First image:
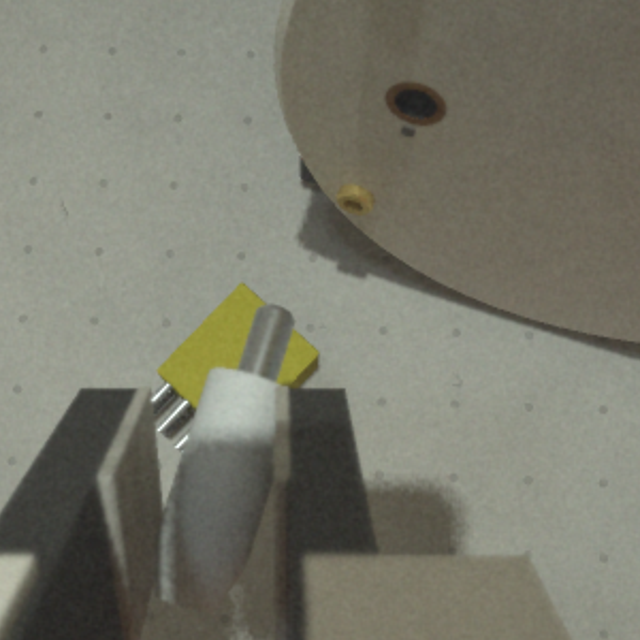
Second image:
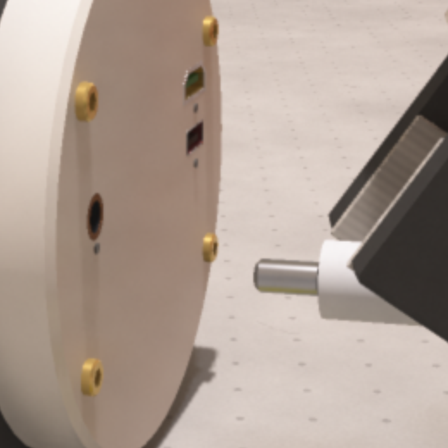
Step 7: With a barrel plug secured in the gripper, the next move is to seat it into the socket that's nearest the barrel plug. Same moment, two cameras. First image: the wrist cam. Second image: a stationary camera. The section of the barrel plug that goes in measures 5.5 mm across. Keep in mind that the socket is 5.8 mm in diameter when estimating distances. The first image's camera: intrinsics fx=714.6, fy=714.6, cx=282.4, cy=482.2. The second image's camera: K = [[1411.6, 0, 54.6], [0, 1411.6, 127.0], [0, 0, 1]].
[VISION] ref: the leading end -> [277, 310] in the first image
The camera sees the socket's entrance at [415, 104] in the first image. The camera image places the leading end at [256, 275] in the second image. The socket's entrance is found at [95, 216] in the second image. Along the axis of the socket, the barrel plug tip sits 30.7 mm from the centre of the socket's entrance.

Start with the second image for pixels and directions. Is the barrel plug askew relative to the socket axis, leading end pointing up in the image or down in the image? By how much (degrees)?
Down, 2°

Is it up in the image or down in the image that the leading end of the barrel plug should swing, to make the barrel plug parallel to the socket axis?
Up

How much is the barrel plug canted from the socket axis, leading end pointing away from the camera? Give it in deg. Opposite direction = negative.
-1

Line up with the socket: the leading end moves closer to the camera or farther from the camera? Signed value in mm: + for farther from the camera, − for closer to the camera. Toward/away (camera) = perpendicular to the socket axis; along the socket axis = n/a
7

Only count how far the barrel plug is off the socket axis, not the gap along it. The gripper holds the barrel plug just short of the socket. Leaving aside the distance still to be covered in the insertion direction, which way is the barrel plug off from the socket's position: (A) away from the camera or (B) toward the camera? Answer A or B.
B
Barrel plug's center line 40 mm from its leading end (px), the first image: [186, 596]
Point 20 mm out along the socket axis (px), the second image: [206, 226]
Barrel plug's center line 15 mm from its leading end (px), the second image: [350, 281]
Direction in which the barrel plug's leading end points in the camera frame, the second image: [-0.94, -0.03, 0.34]
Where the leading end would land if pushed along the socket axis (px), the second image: [77, 257]
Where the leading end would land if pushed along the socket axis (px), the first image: [347, 106]
